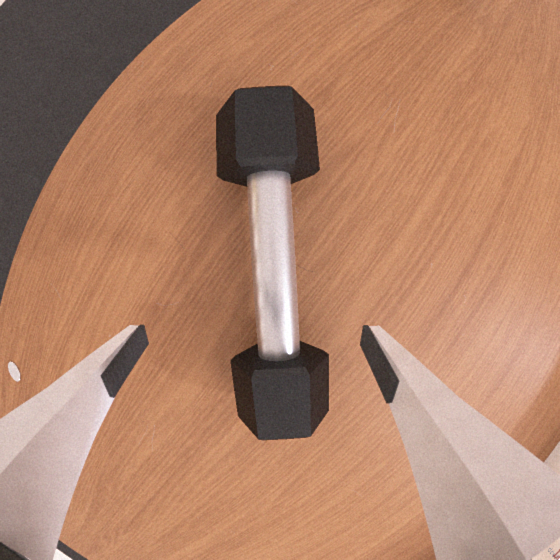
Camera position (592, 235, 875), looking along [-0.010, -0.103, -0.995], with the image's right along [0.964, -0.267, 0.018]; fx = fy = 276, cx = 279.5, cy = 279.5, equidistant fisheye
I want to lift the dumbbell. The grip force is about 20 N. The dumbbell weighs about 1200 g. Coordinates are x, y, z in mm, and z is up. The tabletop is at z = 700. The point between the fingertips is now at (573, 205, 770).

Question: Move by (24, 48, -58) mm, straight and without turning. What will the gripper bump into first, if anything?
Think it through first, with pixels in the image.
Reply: Path of the gripper's tip: (250, 337) to (275, 220)
Height above the table: 70 mm to 12 mm
Nothing is in the way.
Answer: Nothing
